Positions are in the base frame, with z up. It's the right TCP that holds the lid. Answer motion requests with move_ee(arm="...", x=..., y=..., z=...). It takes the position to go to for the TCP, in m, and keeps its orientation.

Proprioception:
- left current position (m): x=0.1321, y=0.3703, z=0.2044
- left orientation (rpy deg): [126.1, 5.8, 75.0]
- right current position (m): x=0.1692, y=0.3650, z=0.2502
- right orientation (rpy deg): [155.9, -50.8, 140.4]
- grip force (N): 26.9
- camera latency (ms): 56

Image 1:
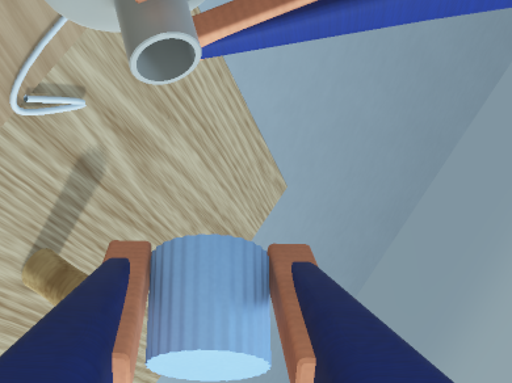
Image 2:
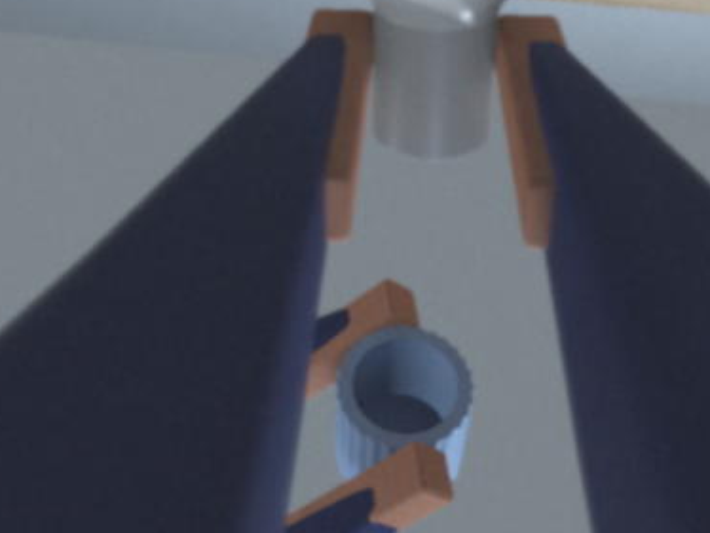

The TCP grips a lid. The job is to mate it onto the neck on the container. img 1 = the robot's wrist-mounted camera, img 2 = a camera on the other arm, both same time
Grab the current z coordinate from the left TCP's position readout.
0.2044
